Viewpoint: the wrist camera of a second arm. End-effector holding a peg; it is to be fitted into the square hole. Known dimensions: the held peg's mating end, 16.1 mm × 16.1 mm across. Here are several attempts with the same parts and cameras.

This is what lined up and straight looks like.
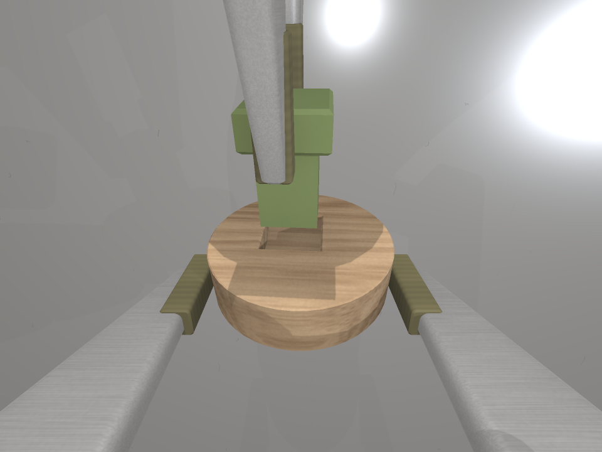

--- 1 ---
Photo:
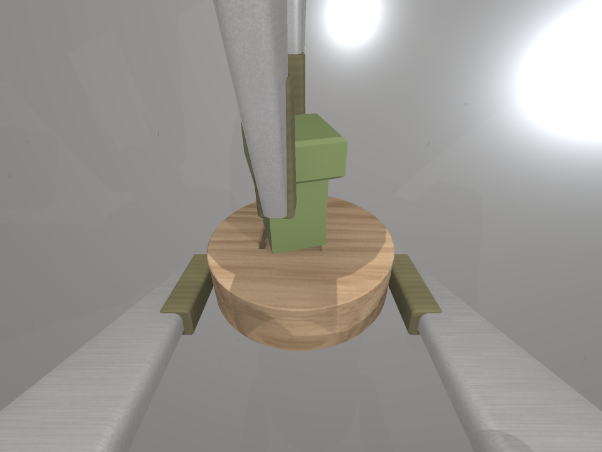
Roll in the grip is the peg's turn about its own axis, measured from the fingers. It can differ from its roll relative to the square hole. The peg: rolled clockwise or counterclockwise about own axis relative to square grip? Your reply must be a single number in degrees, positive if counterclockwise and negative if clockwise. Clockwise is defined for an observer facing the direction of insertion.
19

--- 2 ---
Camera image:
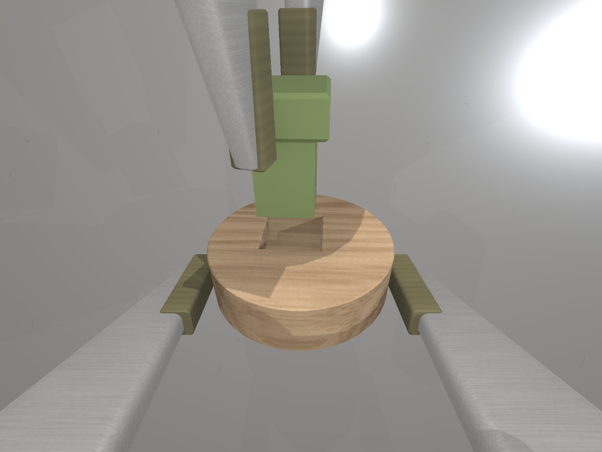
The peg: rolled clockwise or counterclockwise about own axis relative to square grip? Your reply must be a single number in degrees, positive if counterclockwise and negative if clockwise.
14
